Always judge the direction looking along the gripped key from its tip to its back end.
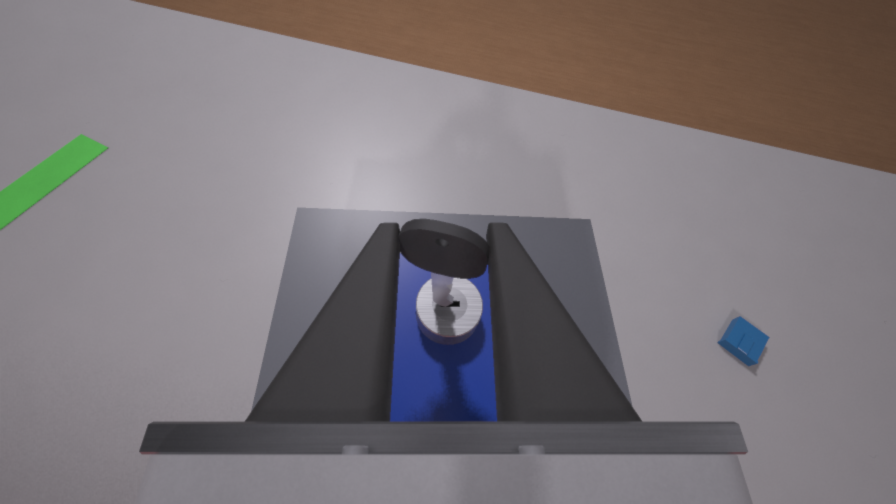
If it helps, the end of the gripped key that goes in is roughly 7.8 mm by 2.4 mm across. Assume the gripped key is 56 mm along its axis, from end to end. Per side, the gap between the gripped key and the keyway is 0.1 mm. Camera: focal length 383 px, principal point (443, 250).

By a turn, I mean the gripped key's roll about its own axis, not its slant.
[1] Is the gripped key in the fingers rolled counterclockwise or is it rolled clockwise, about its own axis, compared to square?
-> counterclockwise
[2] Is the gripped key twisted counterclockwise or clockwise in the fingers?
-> counterclockwise
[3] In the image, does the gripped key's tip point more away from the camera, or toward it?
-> away
